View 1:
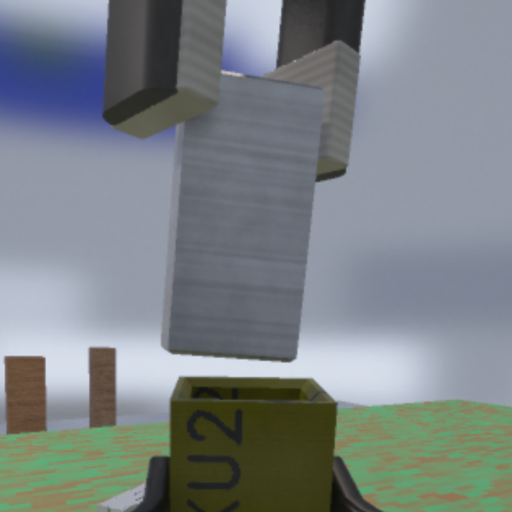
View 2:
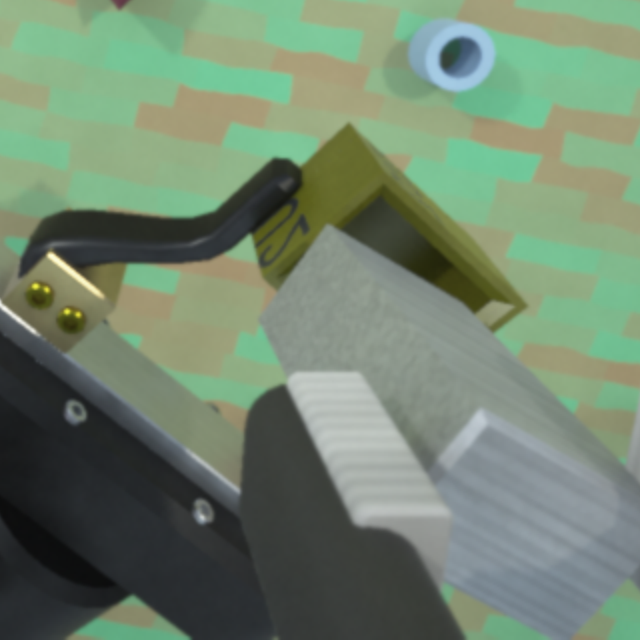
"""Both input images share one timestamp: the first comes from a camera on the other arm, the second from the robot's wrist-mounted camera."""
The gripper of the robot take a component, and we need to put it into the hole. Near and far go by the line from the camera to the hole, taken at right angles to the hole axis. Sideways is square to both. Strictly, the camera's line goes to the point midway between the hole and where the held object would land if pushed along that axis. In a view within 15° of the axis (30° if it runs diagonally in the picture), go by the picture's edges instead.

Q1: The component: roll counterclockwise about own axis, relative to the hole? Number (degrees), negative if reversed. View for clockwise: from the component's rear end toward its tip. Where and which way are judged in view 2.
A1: 11

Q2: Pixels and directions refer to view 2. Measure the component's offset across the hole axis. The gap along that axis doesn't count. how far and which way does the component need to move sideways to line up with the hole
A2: 6 mm right

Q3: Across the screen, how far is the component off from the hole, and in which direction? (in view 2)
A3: 6 mm to the left

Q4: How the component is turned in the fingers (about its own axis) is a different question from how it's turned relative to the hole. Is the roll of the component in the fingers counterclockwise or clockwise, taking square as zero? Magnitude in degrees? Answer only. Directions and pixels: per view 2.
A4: 31 deg clockwise

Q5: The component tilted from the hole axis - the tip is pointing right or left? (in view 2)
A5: left

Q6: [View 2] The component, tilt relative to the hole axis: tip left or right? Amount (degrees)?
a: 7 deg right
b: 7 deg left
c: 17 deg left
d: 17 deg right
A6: b

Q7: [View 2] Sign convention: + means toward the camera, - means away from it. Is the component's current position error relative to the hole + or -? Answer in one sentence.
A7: The error is +.

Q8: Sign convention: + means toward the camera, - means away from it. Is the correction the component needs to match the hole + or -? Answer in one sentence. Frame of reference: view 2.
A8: The correction is -.
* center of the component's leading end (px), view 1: [223, 355]
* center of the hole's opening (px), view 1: [248, 387]
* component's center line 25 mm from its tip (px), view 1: [234, 235]
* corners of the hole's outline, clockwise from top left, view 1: [192, 378], [300, 380], [316, 398], [187, 396]
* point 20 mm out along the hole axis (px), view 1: [251, 297]
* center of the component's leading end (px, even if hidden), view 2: [358, 308]
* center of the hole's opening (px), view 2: [393, 292]
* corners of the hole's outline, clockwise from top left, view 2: [292, 278], [382, 199], [496, 306], [404, 378]
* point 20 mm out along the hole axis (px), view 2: [428, 355]
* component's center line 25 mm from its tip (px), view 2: [422, 394]
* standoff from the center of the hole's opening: 8 mm
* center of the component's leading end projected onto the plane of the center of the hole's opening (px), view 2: [348, 286]
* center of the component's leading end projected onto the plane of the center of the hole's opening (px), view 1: [222, 391]

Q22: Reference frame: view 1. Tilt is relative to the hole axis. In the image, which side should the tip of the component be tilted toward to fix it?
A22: Right

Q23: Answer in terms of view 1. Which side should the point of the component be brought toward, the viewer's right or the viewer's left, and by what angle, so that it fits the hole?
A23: The viewer's right, 4°
